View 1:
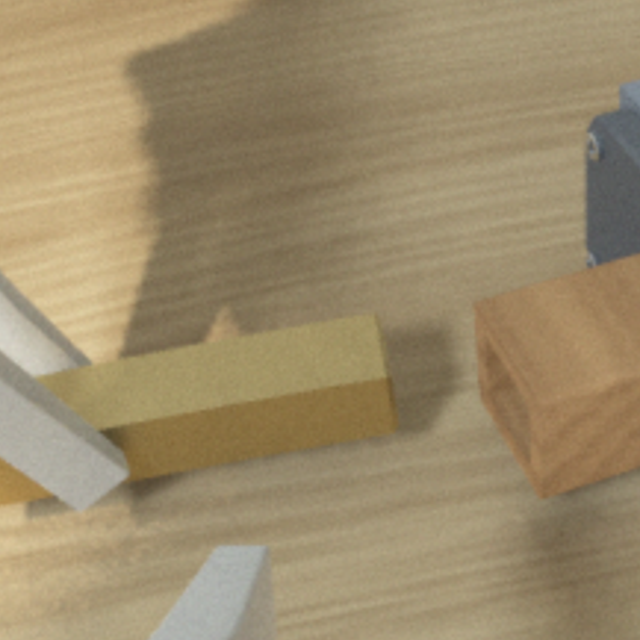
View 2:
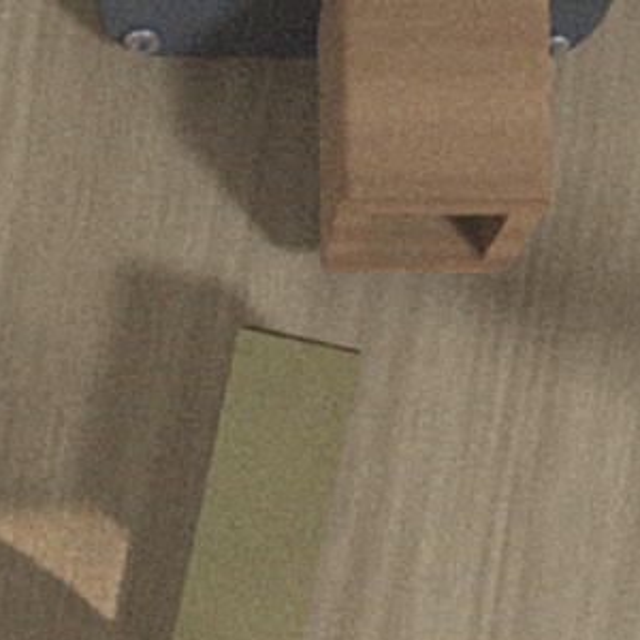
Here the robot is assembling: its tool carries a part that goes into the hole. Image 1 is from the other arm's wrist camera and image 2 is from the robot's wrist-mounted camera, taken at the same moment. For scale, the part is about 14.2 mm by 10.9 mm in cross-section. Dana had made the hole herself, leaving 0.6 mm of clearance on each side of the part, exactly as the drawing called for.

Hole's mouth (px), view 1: (507, 400)
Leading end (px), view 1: (390, 371)
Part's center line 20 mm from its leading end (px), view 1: (252, 395)
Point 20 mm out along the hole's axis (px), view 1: (371, 445)
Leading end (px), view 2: (299, 350)
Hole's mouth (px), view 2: (429, 238)
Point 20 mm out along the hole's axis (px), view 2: (431, 412)
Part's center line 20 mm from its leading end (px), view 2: (263, 519)
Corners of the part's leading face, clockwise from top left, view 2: (247, 324), (357, 349), (347, 374), (245, 351)
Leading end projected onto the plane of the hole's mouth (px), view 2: (298, 246)
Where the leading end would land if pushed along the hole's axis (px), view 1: (468, 347)

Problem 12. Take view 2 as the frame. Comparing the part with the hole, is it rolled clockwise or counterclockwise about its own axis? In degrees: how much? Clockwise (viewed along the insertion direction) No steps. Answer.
1.8 degrees counterclockwise

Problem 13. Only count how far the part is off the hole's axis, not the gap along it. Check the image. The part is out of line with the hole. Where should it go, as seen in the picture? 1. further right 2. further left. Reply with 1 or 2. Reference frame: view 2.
1

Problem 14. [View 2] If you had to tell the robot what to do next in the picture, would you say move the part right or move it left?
I'd say move it right.

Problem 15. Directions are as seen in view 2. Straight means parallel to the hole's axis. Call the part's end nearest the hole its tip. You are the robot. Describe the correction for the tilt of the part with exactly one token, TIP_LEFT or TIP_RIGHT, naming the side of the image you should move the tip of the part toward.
TIP_LEFT

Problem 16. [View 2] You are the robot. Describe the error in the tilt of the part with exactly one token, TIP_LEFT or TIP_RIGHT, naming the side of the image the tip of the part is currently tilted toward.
TIP_RIGHT

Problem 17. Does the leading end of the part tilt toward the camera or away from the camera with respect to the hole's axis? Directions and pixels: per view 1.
Toward

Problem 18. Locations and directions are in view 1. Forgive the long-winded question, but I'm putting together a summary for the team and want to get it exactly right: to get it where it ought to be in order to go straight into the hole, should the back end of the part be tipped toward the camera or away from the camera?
Toward
